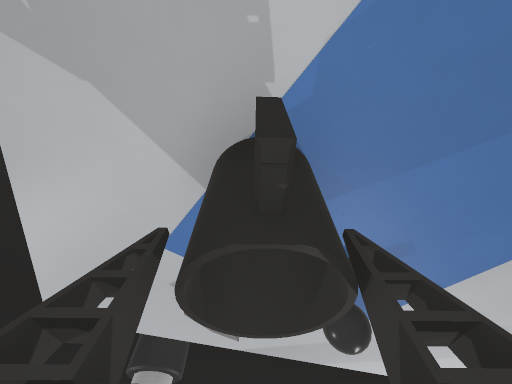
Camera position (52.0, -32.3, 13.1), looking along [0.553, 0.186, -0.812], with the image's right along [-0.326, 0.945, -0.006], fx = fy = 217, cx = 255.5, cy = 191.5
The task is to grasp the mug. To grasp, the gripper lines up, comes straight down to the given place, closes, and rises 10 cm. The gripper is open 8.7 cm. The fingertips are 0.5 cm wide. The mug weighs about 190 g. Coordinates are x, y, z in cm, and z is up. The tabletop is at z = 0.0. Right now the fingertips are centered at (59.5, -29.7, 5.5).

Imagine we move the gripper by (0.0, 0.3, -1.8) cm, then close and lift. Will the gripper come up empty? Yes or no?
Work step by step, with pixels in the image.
Open fingertips: (184, 209) and (337, 210)
Their height above the table: 3.7 cm
Way in: clear.
The fingers overlap it by 4.8 cm from their tips.
Width at the pads: 7.1 cm
Once gripped, the pads press on it head-on.
Weight: about 190 g
Center of mass: (263, 211), 0.3 cm horizontally from the middle of where it's gripped
The pads can hold that.
Answer: No

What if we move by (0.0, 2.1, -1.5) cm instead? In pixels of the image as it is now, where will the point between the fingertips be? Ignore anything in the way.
(290, 220)

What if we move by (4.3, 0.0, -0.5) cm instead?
(233, 271)

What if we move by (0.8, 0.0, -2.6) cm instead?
(252, 208)

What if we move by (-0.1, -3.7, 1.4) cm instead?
(172, 233)

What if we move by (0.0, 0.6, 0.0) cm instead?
(267, 234)

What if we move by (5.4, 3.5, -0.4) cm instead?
(278, 291)

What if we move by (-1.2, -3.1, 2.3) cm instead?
(183, 234)
